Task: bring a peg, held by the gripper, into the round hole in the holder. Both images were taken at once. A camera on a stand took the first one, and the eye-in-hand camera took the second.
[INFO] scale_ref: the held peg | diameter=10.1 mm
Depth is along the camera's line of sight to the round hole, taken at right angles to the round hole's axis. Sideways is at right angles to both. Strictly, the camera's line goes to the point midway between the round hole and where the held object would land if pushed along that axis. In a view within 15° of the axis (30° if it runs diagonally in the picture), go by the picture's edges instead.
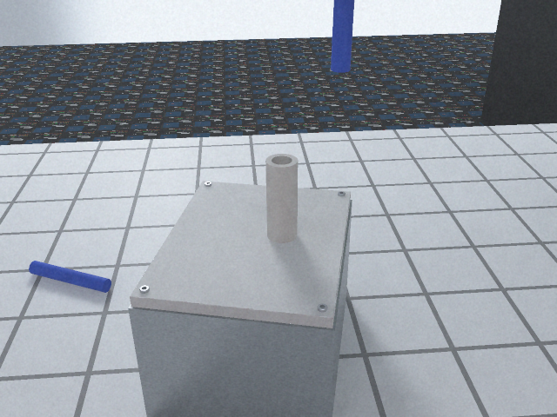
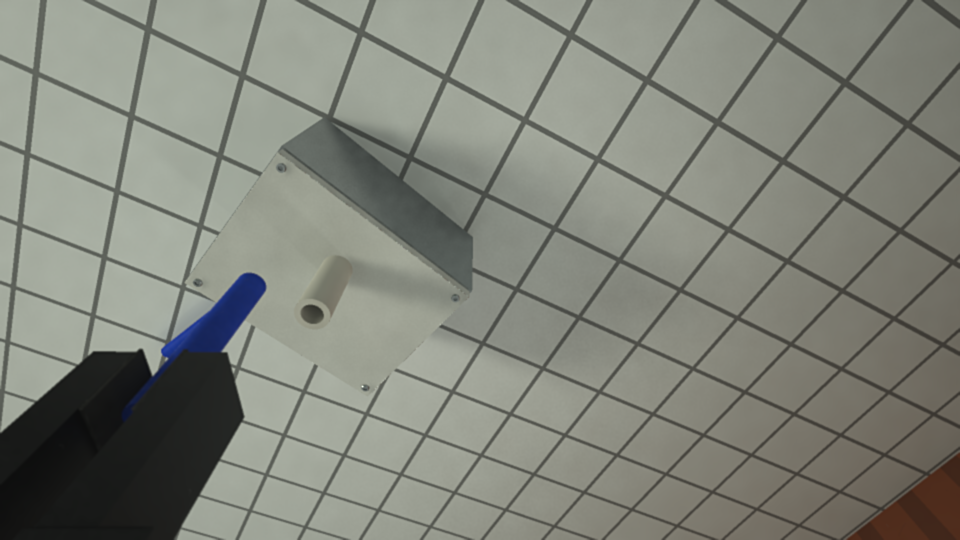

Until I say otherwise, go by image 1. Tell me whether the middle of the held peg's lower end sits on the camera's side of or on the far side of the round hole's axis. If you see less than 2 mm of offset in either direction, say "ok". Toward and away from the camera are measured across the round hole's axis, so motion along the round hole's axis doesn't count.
far side
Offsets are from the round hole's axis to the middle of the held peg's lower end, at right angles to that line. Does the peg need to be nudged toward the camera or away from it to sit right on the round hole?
Toward it
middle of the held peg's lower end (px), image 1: (340, 69)
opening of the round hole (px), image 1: (281, 160)
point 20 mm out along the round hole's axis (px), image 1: (281, 124)
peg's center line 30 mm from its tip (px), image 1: (343, 9)
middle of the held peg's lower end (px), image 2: (251, 285)
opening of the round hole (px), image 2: (312, 314)
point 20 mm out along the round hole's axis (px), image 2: (298, 339)
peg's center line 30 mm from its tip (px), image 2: (213, 333)
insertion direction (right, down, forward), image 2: [-0.01, -0.45, 0.89]
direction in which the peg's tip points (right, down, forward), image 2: [-0.03, -0.45, 0.89]
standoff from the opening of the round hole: 40.7 mm
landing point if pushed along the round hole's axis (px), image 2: (290, 238)
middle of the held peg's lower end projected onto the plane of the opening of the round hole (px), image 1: (337, 142)
